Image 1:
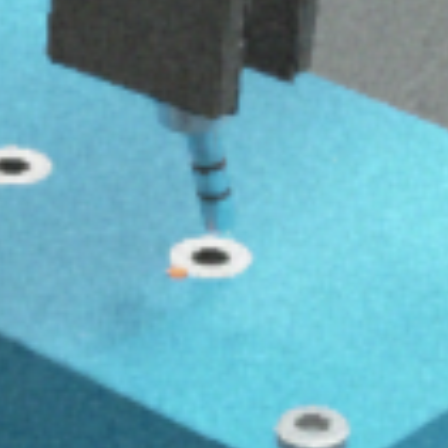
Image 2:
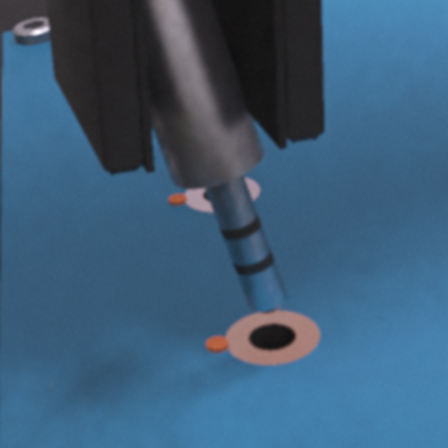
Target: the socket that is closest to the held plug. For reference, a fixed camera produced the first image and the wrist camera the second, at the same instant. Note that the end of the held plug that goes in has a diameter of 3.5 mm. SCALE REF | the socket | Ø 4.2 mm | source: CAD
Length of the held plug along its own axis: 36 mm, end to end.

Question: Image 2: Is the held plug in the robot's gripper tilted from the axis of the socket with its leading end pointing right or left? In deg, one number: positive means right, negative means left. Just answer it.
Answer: 11

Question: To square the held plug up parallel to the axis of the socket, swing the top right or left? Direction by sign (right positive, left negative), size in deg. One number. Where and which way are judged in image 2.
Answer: 11

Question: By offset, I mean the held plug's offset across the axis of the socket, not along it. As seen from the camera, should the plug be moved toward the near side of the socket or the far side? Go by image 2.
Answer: far

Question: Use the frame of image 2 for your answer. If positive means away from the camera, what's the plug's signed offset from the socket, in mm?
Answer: -1 mm

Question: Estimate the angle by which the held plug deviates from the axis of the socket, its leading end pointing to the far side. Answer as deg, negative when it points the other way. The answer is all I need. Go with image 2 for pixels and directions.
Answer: -3

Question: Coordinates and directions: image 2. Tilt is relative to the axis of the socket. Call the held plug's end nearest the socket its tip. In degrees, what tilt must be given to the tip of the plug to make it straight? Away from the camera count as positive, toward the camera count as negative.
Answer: +3°

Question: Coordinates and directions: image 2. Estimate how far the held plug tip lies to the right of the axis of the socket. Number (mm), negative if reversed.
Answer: 0
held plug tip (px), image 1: (221, 227)
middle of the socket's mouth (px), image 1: (210, 257)
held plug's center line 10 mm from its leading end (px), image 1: (204, 145)
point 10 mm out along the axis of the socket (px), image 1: (211, 172)
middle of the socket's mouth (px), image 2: (272, 337)
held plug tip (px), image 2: (269, 305)
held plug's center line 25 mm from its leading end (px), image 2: (174, 48)
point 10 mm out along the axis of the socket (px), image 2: (257, 239)
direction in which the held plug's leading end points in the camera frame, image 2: [0.36, 0.90, 0.23]
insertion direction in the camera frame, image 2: [0.19, 0.93, 0.31]
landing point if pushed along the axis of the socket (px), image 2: (275, 345)
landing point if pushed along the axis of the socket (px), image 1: (220, 262)
